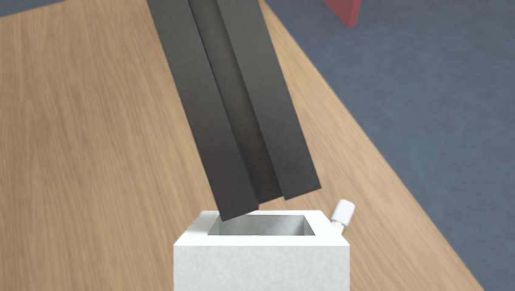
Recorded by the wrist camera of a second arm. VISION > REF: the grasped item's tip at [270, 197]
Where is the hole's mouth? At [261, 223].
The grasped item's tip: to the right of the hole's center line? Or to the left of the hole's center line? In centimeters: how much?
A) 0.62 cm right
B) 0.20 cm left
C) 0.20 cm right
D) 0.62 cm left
C

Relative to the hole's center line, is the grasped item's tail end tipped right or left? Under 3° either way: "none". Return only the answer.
left

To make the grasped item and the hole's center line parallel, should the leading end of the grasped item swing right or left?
left

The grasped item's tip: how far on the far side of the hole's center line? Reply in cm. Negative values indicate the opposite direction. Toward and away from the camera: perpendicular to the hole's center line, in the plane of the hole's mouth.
-0.03

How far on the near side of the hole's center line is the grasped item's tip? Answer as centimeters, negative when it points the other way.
0.03

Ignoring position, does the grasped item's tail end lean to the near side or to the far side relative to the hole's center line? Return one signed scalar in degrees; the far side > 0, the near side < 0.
0

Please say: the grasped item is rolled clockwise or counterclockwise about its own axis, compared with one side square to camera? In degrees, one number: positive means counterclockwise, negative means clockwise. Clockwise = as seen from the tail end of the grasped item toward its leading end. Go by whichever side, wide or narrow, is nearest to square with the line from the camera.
-1

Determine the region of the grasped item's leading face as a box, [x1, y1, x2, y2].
[222, 177, 322, 222]

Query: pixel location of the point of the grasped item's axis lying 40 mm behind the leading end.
[210, 21]

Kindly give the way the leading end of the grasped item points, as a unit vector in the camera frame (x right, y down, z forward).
[0.32, 0.95, 0.01]

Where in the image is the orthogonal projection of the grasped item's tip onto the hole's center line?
[261, 197]

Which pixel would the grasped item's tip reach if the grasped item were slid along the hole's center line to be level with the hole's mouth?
[270, 224]

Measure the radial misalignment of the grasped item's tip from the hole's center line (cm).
0.20 cm
